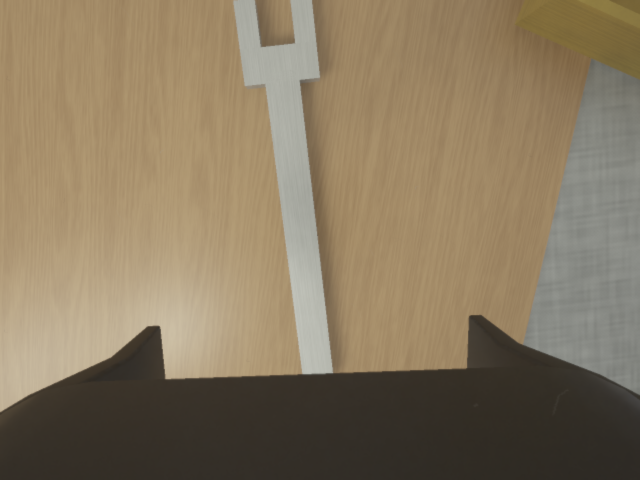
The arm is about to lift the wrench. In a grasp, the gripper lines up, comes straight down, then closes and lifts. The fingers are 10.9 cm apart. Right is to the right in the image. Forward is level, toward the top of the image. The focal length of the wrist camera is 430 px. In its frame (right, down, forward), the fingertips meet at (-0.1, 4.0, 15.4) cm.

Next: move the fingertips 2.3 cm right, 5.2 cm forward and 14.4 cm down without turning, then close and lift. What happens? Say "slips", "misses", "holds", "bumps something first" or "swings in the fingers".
holds

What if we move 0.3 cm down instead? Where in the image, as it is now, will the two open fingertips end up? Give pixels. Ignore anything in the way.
(166, 351) and (464, 341)

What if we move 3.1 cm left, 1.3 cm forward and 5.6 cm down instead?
(136, 278) and (364, 271)

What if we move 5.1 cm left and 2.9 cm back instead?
(29, 431) and (326, 420)

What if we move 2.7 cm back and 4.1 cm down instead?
(197, 370) and (432, 362)

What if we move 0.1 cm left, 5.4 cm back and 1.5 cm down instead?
(182, 462) and (445, 452)

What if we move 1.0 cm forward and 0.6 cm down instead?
(167, 321) and (463, 312)

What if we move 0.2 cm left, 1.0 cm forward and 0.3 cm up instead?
(151, 331) and (465, 320)
